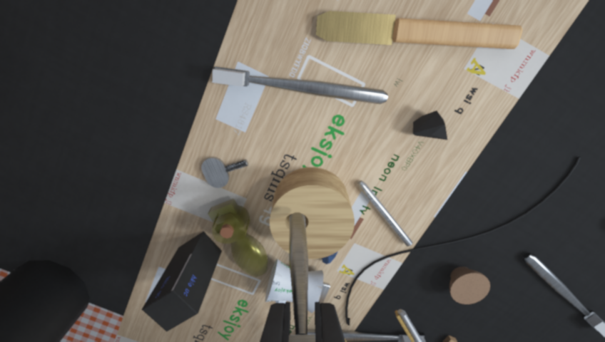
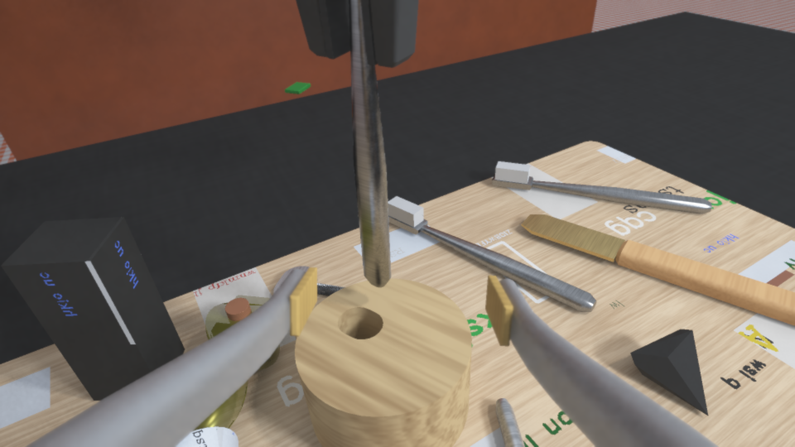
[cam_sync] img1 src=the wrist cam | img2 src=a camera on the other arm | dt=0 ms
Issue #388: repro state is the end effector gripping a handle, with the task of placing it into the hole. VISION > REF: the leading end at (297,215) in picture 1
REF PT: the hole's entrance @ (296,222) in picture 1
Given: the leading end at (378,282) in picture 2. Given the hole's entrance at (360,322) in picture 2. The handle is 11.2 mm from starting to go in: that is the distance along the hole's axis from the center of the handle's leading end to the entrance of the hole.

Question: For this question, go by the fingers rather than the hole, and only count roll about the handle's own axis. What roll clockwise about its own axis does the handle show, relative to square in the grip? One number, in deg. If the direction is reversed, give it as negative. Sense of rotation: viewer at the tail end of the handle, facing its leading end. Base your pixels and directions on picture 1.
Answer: 0.0

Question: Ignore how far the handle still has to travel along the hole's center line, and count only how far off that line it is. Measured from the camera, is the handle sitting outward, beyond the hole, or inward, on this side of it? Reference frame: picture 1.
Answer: Inward

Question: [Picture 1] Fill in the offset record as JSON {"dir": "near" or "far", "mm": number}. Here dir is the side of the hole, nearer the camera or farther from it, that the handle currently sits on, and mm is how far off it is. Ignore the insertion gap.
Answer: {"dir": "near", "mm": 12.2}
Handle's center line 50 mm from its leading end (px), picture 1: (298,258)
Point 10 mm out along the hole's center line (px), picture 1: (296,229)
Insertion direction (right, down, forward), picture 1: [0.00, -0.37, 0.93]
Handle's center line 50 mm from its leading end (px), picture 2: (370,168)
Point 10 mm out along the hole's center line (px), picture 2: (357,303)
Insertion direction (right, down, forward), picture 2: [0.05, 0.81, 0.58]
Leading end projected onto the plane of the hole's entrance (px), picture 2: (380,303)
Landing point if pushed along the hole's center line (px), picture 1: (297,207)

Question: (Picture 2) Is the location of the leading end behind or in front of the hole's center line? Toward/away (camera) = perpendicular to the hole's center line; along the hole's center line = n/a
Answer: Behind

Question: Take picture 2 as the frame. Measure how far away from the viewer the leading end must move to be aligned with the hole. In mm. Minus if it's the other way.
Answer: -8.8
